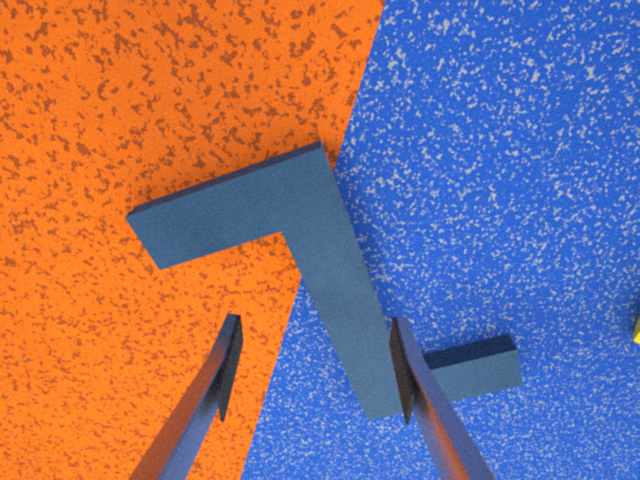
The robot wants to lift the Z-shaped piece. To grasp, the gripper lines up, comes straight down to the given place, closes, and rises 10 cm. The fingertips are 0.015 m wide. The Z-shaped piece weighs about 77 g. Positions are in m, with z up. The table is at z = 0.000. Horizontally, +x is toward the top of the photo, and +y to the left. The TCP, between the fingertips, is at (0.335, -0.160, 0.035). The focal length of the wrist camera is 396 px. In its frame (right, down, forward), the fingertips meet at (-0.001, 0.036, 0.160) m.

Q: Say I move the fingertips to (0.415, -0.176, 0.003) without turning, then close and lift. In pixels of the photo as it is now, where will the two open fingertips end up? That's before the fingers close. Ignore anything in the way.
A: (279, 107) and (437, 110)

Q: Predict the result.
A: The fingers miss it, and close on air.

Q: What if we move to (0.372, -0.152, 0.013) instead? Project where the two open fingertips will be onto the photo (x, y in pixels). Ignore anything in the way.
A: (224, 221) and (371, 224)

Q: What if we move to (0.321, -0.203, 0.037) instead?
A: (346, 356) and (490, 358)

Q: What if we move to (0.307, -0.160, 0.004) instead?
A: (258, 328) and (376, 330)
